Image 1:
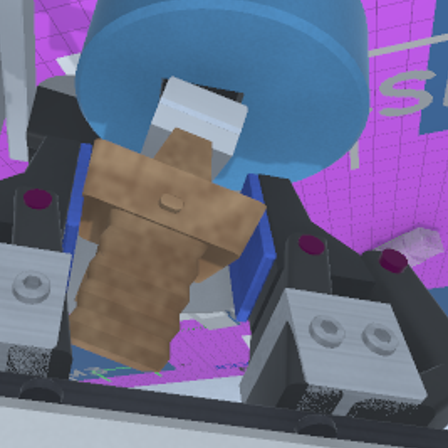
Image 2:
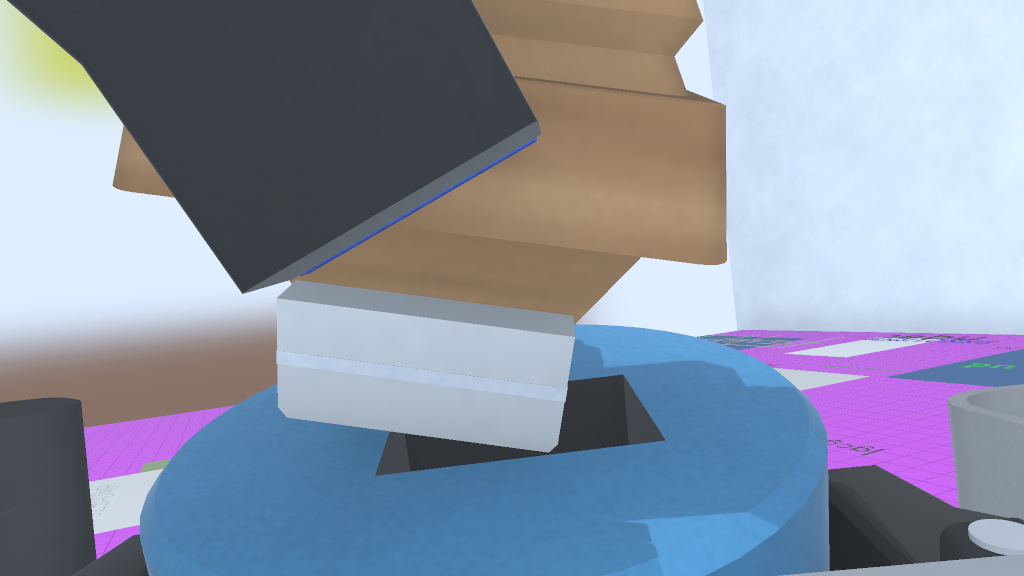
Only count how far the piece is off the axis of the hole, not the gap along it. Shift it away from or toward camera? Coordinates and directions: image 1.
Away

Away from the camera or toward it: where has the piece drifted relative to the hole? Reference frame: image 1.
Toward it

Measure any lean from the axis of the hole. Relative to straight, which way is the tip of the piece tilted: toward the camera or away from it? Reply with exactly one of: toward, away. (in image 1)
toward

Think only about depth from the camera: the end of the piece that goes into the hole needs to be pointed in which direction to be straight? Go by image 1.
Away from the camera

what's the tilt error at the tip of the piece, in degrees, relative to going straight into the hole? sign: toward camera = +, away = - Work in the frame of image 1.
+12°

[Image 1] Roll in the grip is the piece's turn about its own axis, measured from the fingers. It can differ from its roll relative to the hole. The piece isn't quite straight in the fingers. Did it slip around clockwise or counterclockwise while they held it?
It slipped around counterclockwise, 2 degrees.

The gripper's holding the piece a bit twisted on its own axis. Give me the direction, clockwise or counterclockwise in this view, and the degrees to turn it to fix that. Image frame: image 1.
Clockwise, 2°

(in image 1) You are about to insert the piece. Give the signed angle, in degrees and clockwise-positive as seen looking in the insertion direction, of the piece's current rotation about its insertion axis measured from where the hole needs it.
+6°

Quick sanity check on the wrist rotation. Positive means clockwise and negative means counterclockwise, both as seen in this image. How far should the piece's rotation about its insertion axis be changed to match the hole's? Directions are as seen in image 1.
-6°

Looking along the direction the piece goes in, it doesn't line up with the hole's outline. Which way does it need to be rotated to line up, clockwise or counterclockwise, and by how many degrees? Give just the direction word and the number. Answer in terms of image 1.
counterclockwise 6

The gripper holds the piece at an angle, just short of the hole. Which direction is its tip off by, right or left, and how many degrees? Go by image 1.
Right, 10 degrees
